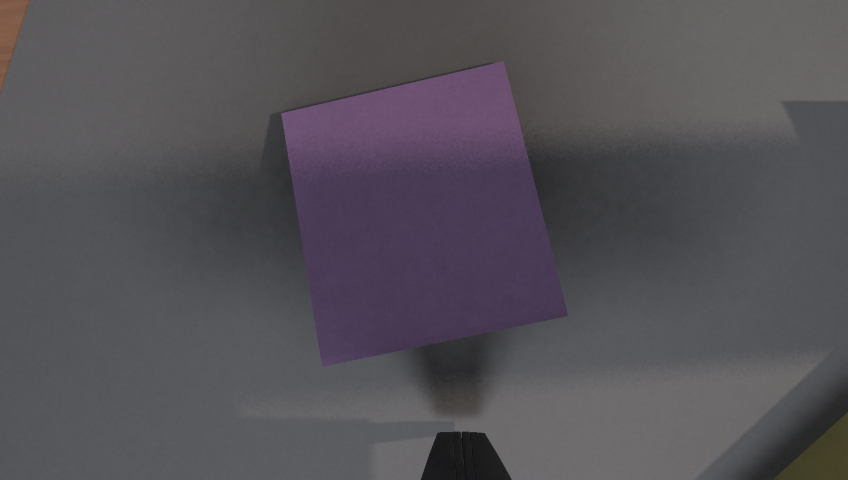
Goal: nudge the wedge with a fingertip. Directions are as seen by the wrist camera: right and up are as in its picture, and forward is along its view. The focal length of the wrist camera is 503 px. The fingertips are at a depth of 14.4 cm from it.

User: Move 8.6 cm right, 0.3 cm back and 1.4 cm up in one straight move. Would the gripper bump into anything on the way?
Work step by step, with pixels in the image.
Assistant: Path of the gripper's tip: [460, 437] to [769, 393]
Height above the table: 0.6 cm to 0.6 cm
Nothing is in the way.
Answer: No
